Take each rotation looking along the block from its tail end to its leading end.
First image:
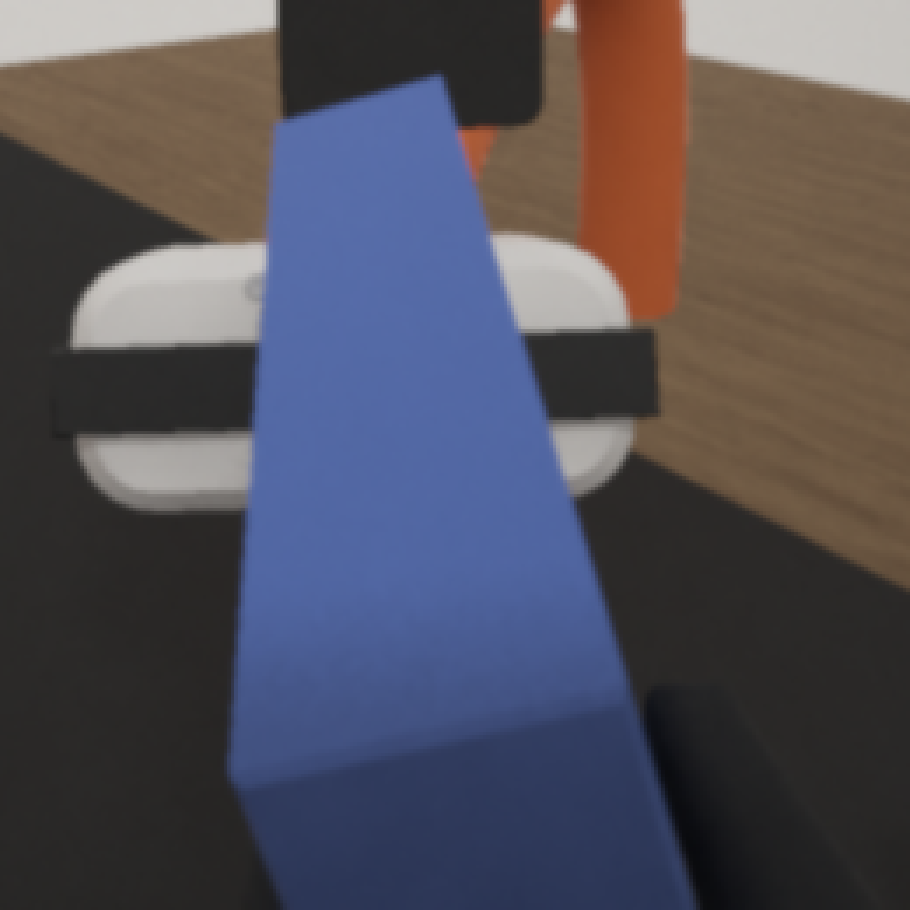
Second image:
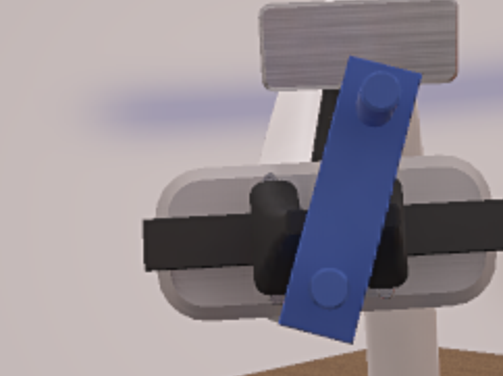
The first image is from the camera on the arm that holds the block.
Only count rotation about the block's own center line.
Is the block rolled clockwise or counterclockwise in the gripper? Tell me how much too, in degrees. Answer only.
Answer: 18° counterclockwise
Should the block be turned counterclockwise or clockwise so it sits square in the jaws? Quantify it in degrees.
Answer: 18° clockwise
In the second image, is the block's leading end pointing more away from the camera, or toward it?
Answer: Toward
